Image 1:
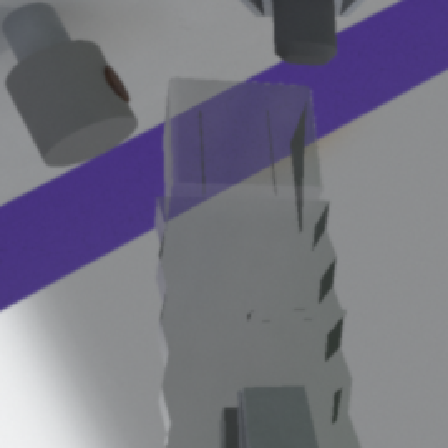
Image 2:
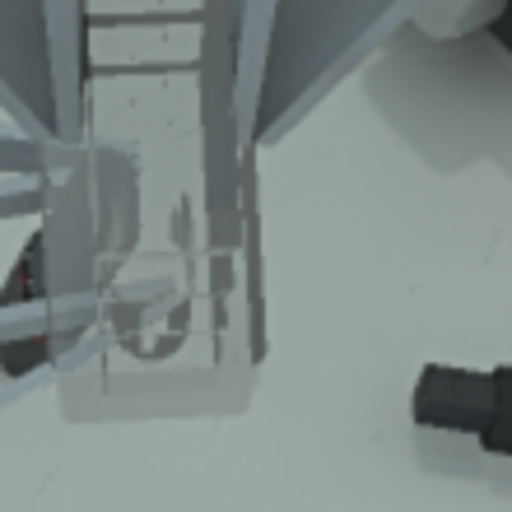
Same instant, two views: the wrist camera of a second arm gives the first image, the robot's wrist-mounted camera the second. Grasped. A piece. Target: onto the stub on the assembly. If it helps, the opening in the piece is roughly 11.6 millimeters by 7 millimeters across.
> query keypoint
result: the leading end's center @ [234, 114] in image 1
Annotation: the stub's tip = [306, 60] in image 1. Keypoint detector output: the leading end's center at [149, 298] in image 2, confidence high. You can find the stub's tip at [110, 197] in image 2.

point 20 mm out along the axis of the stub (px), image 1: [311, 172]
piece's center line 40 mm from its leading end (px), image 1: [251, 346]
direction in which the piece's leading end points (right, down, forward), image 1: [-0.09, -0.92, 0.37]
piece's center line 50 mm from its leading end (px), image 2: [156, 79]
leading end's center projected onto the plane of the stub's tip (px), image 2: [125, 328]
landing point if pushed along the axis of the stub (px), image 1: [232, 57]
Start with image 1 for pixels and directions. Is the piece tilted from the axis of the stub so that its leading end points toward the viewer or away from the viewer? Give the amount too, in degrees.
away, 12°
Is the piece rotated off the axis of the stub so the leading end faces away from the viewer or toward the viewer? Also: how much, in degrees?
away, 12°
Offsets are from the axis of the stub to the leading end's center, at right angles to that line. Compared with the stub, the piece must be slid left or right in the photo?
Right
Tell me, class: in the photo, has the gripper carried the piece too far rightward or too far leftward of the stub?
It has carried it too far leftward.
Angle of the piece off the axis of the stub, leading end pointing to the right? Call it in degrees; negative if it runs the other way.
-3
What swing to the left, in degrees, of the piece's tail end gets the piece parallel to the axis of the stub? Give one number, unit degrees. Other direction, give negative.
3
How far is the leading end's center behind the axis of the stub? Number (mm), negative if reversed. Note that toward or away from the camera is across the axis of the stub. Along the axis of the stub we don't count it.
-2.0
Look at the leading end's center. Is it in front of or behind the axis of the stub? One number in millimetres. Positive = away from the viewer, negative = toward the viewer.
-2.0
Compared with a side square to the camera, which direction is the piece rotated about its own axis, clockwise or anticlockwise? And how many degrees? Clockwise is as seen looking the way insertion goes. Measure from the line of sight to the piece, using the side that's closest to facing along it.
clockwise, 11°
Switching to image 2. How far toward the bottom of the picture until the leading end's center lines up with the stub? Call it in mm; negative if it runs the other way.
-12.6
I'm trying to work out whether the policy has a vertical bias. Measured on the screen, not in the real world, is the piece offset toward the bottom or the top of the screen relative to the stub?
Bottom
